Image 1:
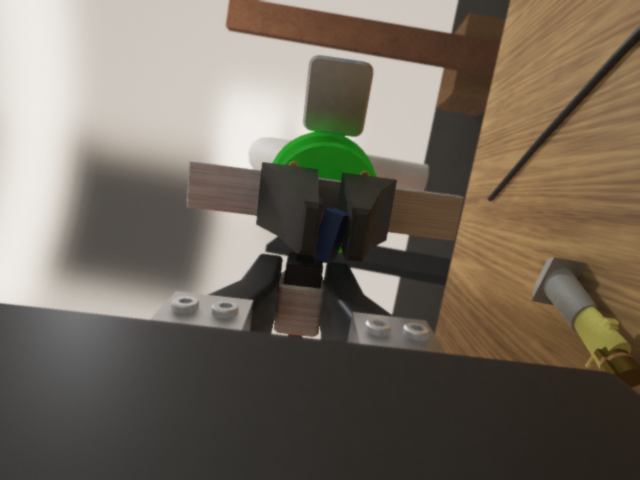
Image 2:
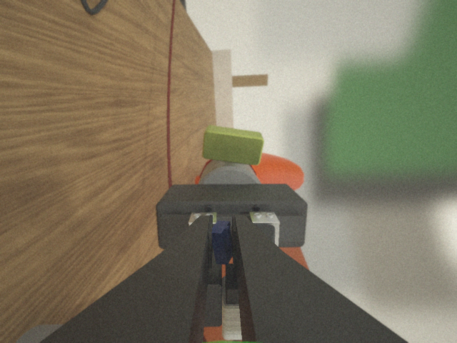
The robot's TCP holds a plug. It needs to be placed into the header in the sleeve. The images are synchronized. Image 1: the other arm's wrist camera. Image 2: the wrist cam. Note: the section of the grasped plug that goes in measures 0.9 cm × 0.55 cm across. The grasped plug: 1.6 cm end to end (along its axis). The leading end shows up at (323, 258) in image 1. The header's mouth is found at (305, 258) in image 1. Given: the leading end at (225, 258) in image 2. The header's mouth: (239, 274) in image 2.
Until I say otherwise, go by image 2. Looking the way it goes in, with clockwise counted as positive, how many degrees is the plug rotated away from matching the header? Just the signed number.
+22

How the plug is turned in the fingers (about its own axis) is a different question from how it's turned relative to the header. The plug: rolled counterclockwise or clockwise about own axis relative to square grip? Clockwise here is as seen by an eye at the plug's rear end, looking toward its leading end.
clockwise

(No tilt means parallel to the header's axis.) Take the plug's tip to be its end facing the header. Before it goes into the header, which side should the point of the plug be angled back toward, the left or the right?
It should be angled back toward the left.

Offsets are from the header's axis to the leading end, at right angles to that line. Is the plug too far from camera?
Yes

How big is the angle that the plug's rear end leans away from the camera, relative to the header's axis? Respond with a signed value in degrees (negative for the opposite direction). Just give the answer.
1
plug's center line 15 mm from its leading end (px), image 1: (338, 214)
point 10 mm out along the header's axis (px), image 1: (309, 229)
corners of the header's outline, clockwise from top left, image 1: (297, 254), (313, 256), (313, 263), (296, 261)
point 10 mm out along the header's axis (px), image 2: (240, 253)
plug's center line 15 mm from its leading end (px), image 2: (219, 228)
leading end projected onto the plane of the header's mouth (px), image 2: (225, 263)
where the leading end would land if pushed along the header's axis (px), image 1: (322, 266)
